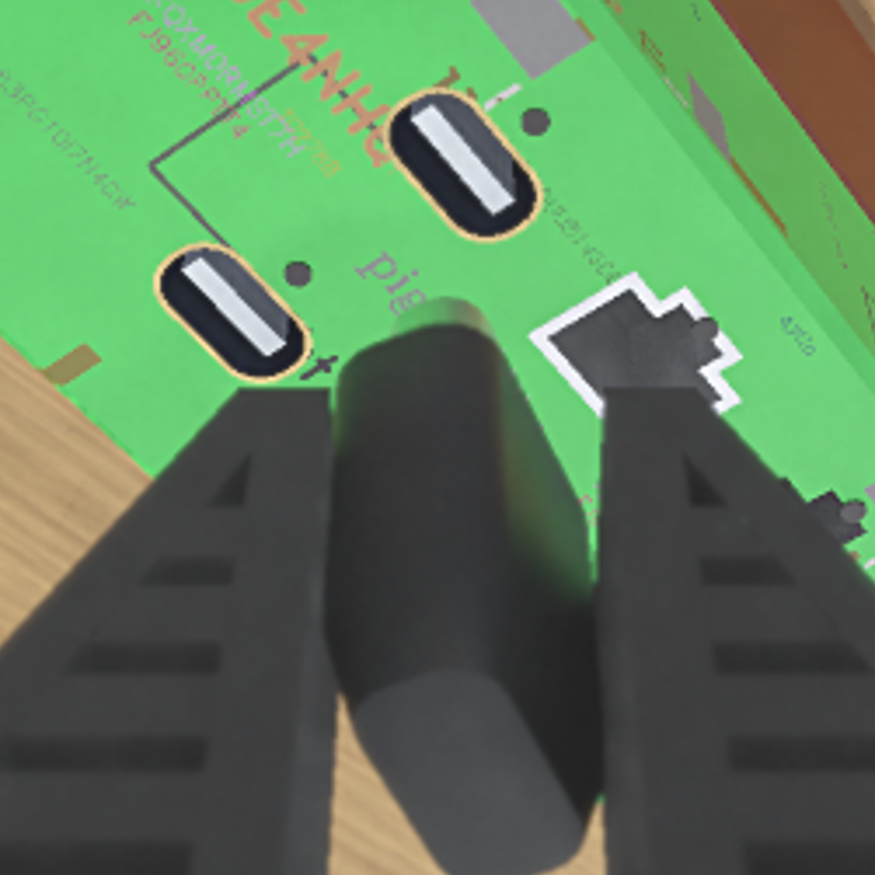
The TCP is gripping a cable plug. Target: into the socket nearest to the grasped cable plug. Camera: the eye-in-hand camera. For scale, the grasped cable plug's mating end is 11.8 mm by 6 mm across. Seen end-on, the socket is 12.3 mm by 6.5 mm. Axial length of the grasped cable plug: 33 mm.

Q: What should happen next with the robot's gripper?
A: Roll the cable plug 13° counterclockwise, as seen from its tail end. Then slide it straight in.

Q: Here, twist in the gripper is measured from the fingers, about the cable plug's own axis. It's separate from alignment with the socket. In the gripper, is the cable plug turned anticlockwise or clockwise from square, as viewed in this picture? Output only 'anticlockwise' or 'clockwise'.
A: anticlockwise

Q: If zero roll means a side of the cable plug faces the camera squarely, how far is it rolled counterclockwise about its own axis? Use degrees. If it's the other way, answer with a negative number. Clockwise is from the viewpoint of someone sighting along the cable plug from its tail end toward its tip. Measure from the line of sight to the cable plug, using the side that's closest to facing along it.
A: +23

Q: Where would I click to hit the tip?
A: [462, 376]

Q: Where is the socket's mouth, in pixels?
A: [463, 166]

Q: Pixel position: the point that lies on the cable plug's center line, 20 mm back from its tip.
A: [467, 596]

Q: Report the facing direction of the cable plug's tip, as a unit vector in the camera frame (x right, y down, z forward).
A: [-0.01, -0.59, 0.81]

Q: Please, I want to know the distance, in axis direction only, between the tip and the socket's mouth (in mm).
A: 24.4

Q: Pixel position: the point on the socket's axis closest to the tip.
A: [462, 376]

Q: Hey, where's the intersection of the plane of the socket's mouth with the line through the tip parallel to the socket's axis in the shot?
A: [463, 166]
